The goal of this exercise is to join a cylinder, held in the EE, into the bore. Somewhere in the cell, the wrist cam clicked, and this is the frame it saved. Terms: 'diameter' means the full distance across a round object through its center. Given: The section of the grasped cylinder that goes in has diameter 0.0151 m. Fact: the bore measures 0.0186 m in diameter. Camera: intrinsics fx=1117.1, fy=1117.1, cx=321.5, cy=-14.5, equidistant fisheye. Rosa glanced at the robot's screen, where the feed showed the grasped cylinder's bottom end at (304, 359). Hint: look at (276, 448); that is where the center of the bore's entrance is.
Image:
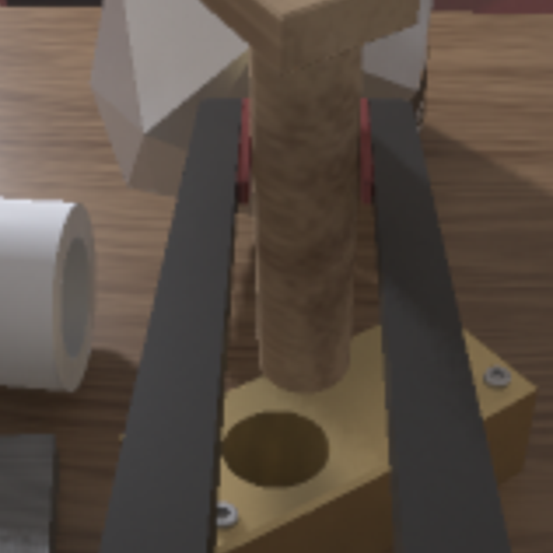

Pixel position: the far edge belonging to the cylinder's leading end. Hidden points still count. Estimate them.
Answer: (303, 326)
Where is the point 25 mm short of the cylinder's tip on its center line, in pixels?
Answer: (304, 251)
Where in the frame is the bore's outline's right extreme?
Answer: (330, 447)
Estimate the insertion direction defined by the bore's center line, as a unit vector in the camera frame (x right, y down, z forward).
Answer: [-0.01, 0.91, 0.41]
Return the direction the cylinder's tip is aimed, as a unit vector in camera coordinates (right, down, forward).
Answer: [-0.01, 0.87, 0.50]
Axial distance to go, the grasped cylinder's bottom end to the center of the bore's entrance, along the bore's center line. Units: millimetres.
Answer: 17 mm
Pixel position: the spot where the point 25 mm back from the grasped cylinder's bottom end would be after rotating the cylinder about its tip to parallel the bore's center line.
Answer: (304, 240)
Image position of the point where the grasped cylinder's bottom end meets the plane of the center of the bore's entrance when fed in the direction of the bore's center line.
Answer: (304, 427)
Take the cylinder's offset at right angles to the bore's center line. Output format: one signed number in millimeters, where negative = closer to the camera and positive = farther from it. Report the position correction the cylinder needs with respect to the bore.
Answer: -5
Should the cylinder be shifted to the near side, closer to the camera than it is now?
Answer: Yes
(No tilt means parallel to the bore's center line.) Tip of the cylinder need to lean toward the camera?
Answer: Yes
